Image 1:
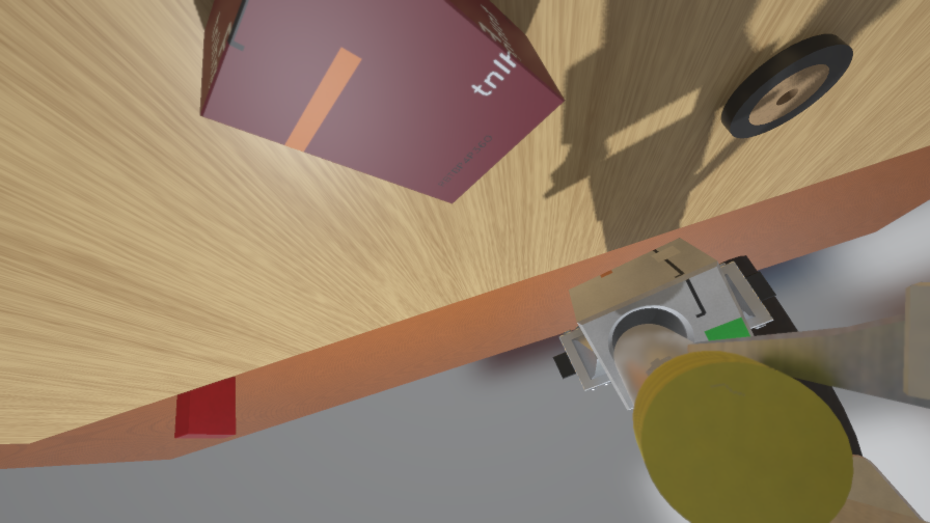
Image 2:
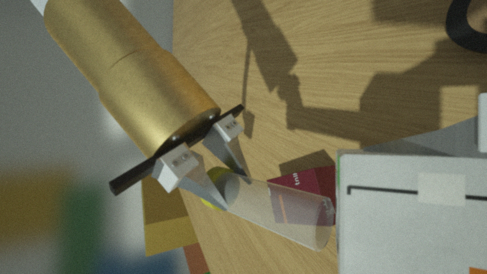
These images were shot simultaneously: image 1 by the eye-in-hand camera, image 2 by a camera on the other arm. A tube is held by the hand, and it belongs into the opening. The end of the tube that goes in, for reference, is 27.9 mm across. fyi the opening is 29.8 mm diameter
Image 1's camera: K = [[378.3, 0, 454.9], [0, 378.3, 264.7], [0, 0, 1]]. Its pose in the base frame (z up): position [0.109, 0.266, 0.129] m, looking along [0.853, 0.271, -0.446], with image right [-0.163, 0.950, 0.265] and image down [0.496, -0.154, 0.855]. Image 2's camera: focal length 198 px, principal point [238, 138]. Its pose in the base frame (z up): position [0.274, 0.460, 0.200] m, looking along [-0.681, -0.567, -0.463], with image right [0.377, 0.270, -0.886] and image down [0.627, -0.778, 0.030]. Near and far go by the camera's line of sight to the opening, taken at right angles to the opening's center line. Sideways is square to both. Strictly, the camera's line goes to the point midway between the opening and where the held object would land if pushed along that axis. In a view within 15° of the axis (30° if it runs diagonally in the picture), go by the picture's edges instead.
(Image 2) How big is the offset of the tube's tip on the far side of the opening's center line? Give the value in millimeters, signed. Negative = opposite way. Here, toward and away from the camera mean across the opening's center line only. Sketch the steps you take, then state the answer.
Image 2: tip at [325, 224], opening at [337, 218]
Image 1: tip at [650, 357], opening at [650, 342]
Let g be the gap along the axis, d the offset away from image 2's camera, and s the offset downward in image 2
s ≈ 3.9 mm
In image 2 it looks 5.6 mm out along the axis: 1.0 g + 0.04 d = 5.6
In image 1 it looks 5.4 mm out along the axis: 0.52 g - 0.81 d + 0.27 s = 5.4
Solving: g = 5.7 mm, d = -1.7 mm
=> -1.7
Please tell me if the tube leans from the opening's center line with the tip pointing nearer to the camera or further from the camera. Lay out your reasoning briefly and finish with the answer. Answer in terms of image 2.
If it were straight, the tube would be seen about 90° from end-on
It's seen about 107° from end-on
Its rear end leans 107 - 90 = 17° further from the camera, so its tip points nearer to the camera
=> Nearer
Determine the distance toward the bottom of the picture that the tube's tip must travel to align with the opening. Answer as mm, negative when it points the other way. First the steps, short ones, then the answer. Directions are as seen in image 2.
Tip at [325, 224], opening at [337, 218]
Gap along the axis ≈ 5.7 mm
Pushed straight in, it lands at [337, 226]
Its miss has a component of 8.0 px toward the bottom of the picture
Scale that way ≈ 2.06 px/mm
Offset = 8.0 / 2.06 = 3.9 mm
=> -3.9
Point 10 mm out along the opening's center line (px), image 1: [657, 354]
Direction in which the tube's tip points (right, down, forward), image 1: [0.30, 0.03, 0.95]
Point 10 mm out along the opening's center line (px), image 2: [316, 215]
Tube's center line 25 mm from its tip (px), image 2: [283, 209]
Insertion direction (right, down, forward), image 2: [0.91, 0.00, -0.41]
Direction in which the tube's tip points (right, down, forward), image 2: [0.72, 0.06, -0.69]
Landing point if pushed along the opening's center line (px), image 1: [646, 350]
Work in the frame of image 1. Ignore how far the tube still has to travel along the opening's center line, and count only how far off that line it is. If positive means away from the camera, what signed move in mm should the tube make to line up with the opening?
-2.9 mm
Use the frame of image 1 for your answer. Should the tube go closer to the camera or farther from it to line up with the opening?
Closer
